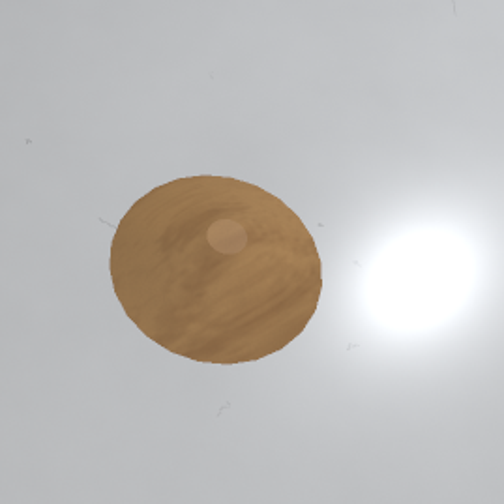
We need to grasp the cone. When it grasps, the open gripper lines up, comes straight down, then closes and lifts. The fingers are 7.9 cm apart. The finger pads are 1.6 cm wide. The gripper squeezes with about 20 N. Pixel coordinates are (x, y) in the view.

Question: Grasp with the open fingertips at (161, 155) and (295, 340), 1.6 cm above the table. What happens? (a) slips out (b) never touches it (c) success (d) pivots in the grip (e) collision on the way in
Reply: a
